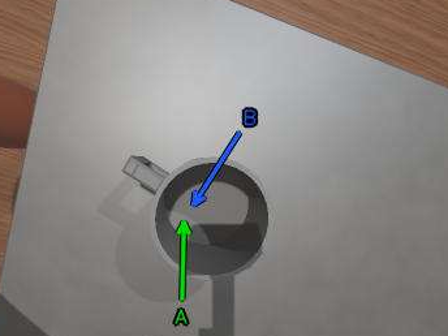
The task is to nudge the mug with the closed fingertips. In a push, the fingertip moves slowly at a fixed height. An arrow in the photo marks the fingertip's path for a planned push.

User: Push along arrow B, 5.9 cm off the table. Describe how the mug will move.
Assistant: It slides, and turns counterclockwise by about 25° (seen from above).
